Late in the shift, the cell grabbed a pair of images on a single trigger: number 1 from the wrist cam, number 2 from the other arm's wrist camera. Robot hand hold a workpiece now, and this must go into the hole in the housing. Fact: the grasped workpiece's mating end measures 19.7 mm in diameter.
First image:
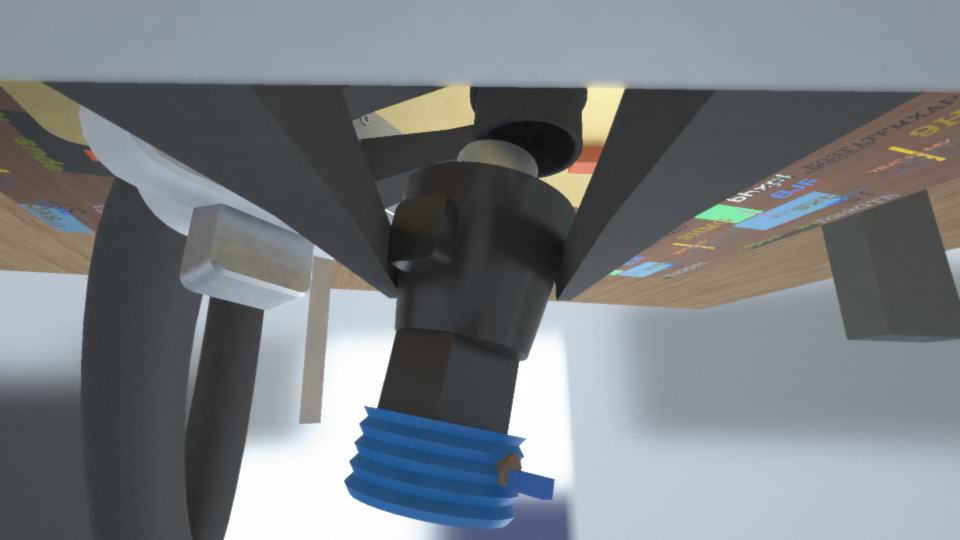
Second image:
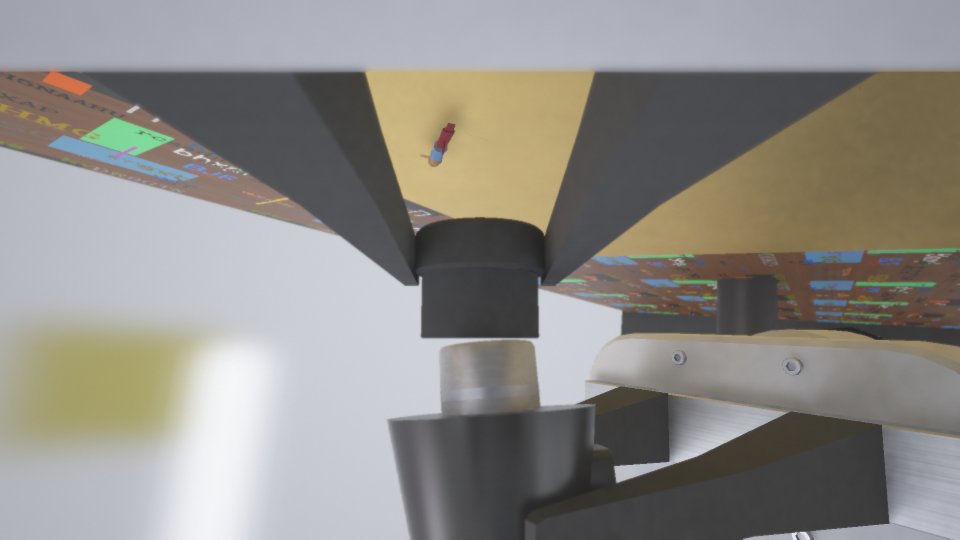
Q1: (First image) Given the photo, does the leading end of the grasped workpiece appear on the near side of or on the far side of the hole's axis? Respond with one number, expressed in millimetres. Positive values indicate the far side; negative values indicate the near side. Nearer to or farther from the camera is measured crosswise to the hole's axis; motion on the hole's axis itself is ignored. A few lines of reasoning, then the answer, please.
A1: The first image: tip at (498, 162), hole at (526, 151)
The second image: tip at (486, 345), hole at (479, 338)
Let g be the gap along the axis, d the offset away from the first image's camera, and s the offset to the right in the first image
s ≈ -6.8 mm
In the first image it looks 2.6 mm out along the axis: 0.83 g + 0.56 d + 0.02 s = 2.6
In the second image it looks 1.3 mm across the axis (right is positive): -0.85 d - 0.53 s = 1.3
Solving: g = 1.5 mm, d = 2.7 mm
=> 2.7

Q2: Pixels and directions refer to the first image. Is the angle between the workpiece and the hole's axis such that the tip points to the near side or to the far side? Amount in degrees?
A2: 0 degrees

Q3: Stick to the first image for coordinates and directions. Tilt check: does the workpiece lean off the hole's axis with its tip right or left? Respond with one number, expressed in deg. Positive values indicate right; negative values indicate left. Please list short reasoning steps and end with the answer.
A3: Tip at (498, 162)
50 mm back along its center line: (456, 367)
If it were straight, that would be at (489, 371)
The difference has a component of 33.4 px left
At about 4.78 px/mm, that's 33.4 / 4.78 = 7.0 mm
Its tail end leans asin(7.0 / 50) = 8° that way, so its tip points right
=> 8
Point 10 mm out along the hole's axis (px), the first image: (526, 188)
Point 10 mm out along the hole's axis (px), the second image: (479, 385)
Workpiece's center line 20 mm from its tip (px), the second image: (493, 449)
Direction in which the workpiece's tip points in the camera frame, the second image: [-0.07, -0.96, 0.27]
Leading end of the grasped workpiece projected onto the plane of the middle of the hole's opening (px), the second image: (486, 338)
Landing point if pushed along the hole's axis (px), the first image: (498, 157)
